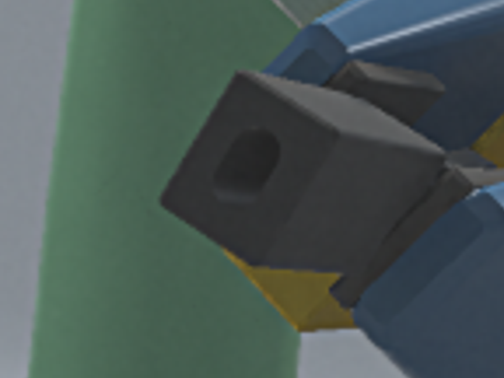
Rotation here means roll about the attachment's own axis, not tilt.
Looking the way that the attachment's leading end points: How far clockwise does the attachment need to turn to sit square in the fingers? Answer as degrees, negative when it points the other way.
-14
